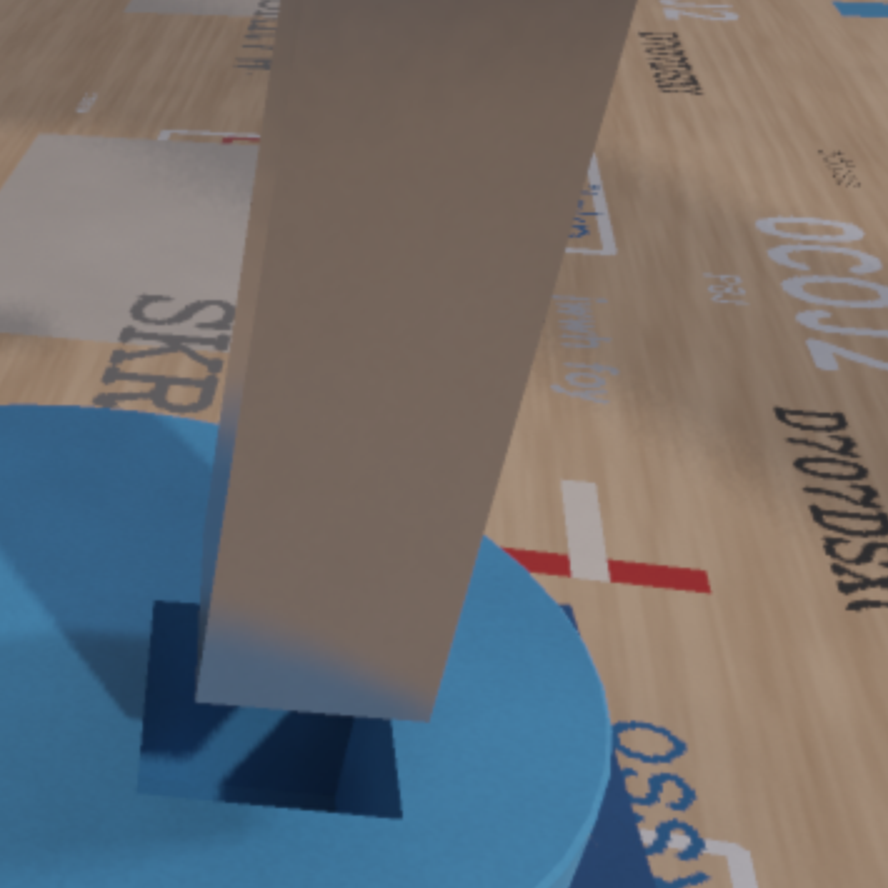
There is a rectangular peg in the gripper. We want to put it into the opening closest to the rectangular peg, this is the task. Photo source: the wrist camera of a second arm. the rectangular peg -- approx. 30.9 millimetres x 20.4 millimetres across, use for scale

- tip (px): [305, 619]
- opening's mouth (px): [266, 699]
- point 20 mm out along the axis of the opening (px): [300, 523]
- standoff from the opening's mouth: 10.1 mm
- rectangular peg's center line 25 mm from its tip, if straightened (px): [357, 370]
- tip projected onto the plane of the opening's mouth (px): [288, 704]
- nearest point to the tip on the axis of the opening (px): [282, 614]
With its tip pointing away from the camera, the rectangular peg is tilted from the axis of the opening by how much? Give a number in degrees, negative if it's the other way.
0.0
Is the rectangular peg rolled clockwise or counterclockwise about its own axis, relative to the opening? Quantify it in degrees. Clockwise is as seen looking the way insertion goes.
0.0 degrees
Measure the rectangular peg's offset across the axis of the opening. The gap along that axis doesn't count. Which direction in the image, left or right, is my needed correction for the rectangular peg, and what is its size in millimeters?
Left, 2.3 mm
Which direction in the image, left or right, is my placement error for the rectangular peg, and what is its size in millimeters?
Right, 2.3 mm
